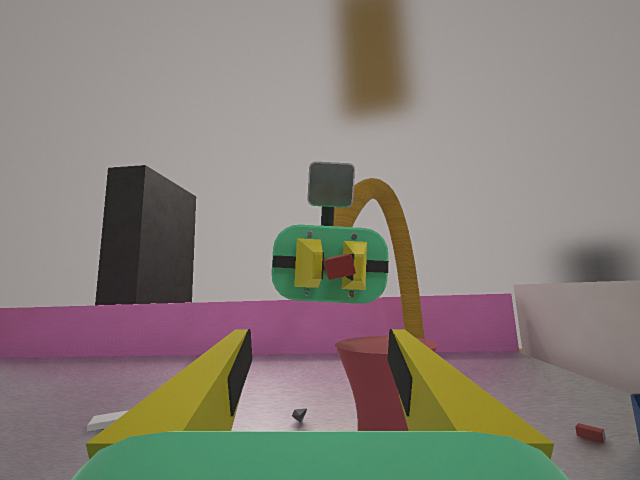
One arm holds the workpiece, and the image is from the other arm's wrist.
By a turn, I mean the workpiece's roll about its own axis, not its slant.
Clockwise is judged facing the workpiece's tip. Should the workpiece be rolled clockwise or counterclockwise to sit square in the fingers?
clockwise
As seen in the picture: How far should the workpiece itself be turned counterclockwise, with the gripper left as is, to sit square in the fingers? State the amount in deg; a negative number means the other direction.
-16
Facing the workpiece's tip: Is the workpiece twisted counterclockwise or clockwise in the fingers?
counterclockwise
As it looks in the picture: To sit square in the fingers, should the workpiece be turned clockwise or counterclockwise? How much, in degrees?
clockwise, 16°
